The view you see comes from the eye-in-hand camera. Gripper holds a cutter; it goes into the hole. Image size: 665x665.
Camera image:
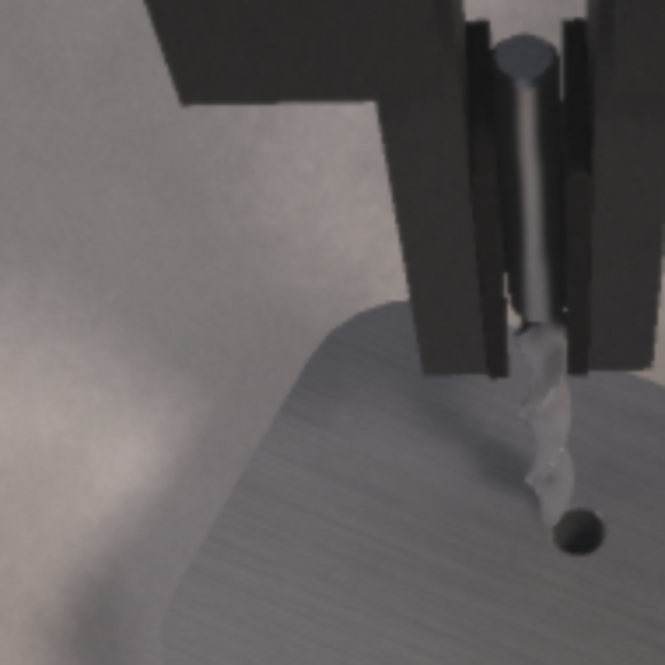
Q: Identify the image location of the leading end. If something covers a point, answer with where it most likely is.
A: (550, 505)
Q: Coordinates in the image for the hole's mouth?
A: (578, 530)
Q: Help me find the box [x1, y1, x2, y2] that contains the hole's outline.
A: [552, 506, 604, 553]
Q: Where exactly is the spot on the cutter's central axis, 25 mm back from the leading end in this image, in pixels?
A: (542, 367)
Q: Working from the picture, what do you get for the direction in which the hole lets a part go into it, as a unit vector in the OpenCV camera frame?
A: [-0.01, 0.35, 0.94]
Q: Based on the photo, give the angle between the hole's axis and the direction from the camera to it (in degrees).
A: 25°
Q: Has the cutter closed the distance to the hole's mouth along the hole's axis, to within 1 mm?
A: yes
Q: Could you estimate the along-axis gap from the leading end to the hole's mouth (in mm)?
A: 0.3 mm
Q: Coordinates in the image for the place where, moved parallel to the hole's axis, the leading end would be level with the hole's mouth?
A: (550, 507)
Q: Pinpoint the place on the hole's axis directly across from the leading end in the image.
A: (578, 529)
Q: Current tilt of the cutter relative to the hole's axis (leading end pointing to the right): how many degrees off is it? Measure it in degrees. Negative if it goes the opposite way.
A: -1
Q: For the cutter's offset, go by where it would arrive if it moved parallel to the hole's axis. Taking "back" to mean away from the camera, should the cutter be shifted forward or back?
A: forward
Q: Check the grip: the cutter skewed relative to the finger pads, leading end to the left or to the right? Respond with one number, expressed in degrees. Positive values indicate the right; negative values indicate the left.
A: 1
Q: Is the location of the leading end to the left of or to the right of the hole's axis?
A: left
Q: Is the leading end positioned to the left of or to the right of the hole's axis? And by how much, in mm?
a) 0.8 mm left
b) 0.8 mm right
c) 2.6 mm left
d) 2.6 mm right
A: c
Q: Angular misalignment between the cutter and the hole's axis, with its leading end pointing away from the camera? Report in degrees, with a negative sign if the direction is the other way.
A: -2
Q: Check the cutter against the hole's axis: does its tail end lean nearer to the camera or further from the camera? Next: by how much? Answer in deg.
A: further, 2°
